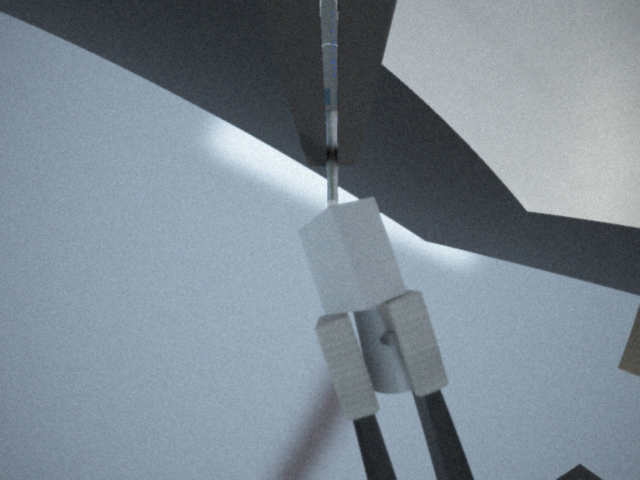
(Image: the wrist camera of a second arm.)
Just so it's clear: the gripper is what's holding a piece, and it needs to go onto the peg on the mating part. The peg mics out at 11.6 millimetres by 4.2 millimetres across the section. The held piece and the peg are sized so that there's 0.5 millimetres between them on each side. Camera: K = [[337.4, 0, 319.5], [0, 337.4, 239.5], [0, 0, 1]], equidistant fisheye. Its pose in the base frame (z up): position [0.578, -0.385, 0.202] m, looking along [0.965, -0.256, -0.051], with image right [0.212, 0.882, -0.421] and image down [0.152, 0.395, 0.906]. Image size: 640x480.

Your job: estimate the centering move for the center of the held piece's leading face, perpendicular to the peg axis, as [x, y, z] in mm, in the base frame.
[45.8, -8.3, 1.6]
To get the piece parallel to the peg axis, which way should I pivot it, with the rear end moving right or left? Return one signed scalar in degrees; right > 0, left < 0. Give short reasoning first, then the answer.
Leading end at [333, 214]
30 mm back along its center line: [373, 335]
If it were straight, that would be at [334, 341]
The difference has a component of 39.6 px right
At about 4.26 px/mm, that's 39.6 / 4.26 = 9.3 mm
Its rear end leans asin(9.3 / 30) = 18° that way, so its leading end points left
So: -18
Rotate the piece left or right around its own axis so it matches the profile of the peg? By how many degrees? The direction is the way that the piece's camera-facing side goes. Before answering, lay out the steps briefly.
Across its leading end, its midline runs from [310, 220] to [354, 210]
Matched to the peg, that would run from [308, 222] to [357, 206]
So it's rolled about 27° right
So: 27 degrees left
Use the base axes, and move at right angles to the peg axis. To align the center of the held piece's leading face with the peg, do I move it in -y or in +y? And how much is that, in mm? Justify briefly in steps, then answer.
Move right ≈ -0.2 mm, along [0.17, 0.89, -0.43]
Move away from the camera ≈ 46.6 mm, along [0.98, -0.17, 0.03]
y: -0.2 × 0.89 + 46.6 × -0.17 = -8.1 mm
So: 8.1 mm -y
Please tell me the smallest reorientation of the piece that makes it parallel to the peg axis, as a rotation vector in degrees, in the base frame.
[18, -3, 0]
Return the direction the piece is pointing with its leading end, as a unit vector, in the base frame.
[-0.09, -0.68, -0.73]
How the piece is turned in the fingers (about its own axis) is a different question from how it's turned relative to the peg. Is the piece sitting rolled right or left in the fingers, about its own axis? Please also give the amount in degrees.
27 degrees right
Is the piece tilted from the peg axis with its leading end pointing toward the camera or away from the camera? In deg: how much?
0 degrees
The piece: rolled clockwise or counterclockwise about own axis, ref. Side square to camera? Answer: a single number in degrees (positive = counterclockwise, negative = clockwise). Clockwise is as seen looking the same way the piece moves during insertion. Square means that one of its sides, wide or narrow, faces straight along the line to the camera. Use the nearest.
-30
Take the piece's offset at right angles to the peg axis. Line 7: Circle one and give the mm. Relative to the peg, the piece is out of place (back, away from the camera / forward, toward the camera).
Forward, toward the camera, 46.6 mm
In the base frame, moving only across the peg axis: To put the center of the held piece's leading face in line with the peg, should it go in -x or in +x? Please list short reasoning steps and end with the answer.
Move right ≈ -0.2 mm, along [0.17, 0.89, -0.43]
Move away from the camera ≈ 46.6 mm, along [0.98, -0.17, 0.03]
x: -0.2 × 0.17 + 46.6 × 0.98 = 45.6 mm
So: +x
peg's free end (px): [332, 204]
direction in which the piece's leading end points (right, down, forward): [-0.31, -0.94, 0.12]
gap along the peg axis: 12.9 mm
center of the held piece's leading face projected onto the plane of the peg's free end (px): [332, 163]
